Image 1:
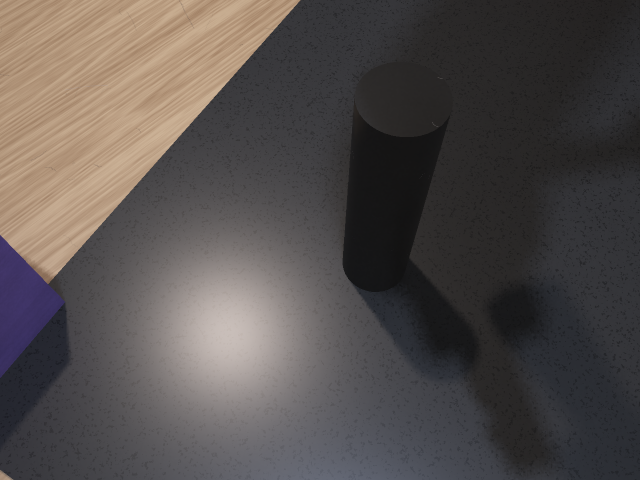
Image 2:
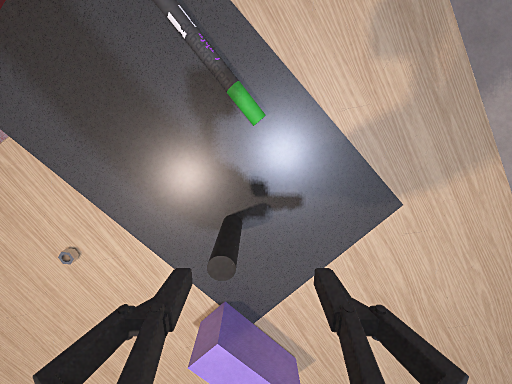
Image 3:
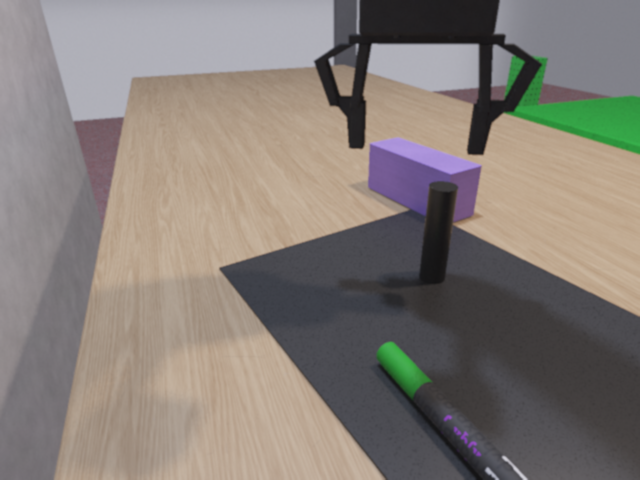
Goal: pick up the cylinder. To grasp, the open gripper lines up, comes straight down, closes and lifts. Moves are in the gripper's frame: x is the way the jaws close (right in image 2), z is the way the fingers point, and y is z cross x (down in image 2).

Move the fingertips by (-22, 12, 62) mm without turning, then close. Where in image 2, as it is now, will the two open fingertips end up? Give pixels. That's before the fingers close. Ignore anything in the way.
(187, 244) and (270, 244)

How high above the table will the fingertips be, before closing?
59 mm

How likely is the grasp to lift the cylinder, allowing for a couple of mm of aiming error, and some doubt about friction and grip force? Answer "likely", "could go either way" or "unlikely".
likely
